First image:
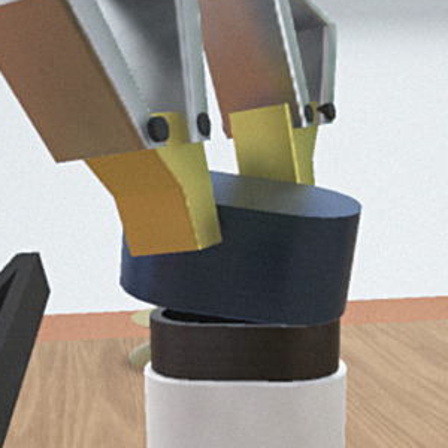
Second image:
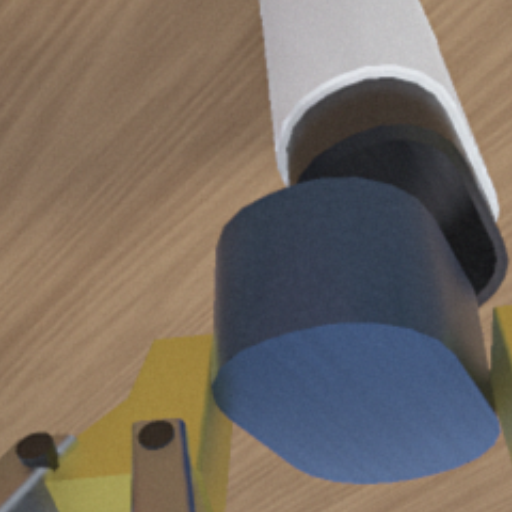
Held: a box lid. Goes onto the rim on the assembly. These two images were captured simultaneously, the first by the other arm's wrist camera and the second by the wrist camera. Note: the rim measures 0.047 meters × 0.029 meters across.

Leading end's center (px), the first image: [234, 292]
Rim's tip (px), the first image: [245, 312]
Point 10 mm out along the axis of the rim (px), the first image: [245, 272]
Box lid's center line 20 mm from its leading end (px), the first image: [243, 209]
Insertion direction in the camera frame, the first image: [-0.01, 0.97, 0.25]
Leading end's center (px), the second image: [354, 286]
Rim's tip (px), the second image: [406, 240]
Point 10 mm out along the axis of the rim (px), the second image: [416, 281]
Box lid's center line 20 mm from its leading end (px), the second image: [363, 392]
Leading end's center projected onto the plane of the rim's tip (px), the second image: [349, 257]
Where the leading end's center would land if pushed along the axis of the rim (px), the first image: [235, 321]
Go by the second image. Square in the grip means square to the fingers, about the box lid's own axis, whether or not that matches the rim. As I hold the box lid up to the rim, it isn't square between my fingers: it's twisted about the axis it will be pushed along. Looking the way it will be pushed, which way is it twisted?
Counterclockwise
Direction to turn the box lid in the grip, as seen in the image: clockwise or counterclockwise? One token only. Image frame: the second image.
clockwise
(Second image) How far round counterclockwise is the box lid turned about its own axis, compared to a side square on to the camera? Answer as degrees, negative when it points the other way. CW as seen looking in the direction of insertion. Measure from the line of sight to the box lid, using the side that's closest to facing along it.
21
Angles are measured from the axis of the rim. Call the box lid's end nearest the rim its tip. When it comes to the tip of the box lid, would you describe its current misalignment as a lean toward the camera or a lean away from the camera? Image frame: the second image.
Toward
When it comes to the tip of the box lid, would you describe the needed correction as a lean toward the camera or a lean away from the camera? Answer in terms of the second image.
Away
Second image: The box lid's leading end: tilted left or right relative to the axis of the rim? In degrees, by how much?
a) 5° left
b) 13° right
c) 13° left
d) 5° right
d
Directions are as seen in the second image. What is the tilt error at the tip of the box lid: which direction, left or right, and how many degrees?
Right, 5°
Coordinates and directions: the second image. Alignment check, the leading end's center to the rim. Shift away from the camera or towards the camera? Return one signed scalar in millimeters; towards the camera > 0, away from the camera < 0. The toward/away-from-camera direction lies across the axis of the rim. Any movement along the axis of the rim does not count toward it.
1.0
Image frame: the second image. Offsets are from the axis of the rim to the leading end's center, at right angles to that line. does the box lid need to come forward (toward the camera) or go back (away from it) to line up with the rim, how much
forward, 1.0 mm
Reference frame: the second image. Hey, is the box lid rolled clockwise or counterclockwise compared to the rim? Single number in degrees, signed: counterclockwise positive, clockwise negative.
-1
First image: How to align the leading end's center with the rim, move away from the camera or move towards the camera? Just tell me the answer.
Away
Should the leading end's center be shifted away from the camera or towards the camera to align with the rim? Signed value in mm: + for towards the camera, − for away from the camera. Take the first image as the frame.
-9.7
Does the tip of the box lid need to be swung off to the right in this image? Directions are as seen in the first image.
Yes.
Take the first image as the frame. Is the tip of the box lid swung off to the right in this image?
No.
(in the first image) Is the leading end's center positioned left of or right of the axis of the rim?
Left
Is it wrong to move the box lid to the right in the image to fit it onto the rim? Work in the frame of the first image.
No
